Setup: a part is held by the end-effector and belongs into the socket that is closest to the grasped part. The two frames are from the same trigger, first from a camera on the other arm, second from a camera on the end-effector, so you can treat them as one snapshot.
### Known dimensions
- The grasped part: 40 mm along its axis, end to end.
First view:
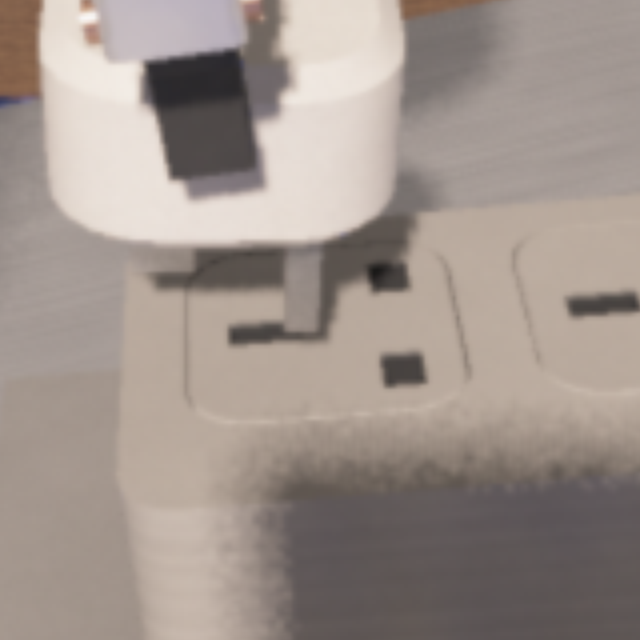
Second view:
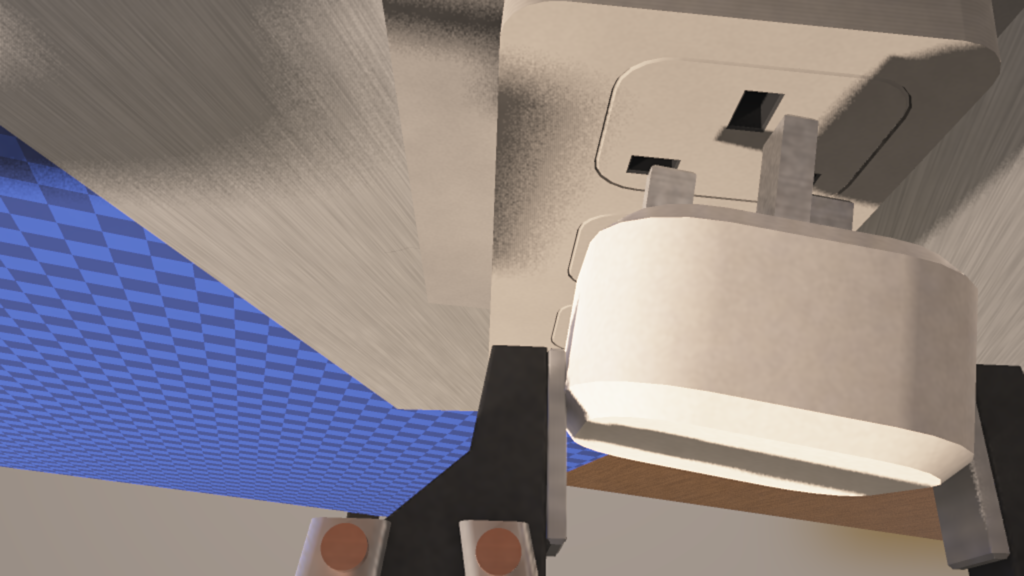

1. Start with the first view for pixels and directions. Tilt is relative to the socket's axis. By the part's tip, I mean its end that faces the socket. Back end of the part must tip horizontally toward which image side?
Left
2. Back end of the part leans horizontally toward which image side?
Right
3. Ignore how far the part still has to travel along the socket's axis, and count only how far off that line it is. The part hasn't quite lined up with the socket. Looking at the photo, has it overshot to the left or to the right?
It has overshot to the left.
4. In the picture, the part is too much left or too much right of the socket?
Too much left
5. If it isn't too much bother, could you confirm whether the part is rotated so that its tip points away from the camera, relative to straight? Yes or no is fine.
Yes
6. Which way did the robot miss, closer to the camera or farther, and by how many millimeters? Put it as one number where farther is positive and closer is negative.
+1 mm
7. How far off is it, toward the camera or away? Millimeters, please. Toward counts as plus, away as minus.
-1 mm
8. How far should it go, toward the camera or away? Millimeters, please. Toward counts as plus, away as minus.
+1 mm
